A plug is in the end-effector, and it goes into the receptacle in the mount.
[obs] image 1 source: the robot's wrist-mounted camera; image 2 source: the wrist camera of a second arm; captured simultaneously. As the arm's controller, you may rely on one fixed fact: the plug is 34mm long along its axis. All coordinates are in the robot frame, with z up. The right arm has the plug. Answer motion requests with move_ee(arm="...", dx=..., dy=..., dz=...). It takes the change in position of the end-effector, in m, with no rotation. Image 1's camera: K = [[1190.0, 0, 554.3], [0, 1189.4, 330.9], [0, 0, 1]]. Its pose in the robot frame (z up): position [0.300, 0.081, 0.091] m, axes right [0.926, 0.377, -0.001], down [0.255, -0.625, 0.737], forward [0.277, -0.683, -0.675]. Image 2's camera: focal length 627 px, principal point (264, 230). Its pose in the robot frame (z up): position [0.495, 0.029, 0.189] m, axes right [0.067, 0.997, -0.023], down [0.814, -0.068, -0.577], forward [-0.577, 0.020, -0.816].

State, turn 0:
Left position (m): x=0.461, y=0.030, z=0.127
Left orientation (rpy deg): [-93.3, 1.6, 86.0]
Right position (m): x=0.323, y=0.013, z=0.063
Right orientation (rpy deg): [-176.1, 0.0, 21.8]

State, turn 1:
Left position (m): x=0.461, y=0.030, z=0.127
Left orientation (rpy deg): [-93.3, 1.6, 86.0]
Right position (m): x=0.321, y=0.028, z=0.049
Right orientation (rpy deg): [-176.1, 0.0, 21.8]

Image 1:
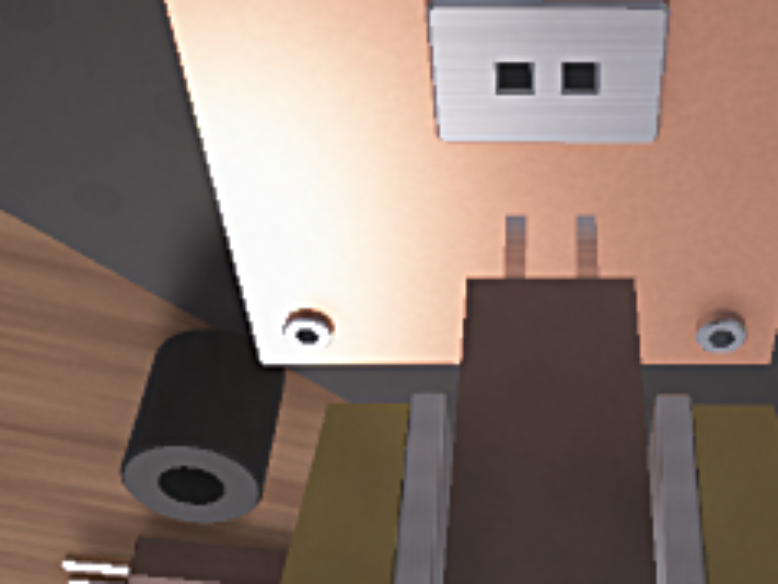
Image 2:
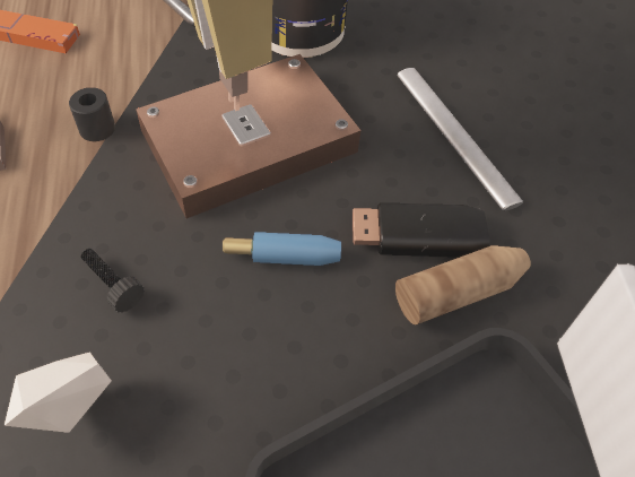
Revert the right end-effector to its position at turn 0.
move_ee(arm="right", dx=0.002, dy=-0.015, dz=0.014)
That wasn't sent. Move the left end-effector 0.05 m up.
move_ee(arm="left", dx=0.000, dy=0.000, dz=0.050)
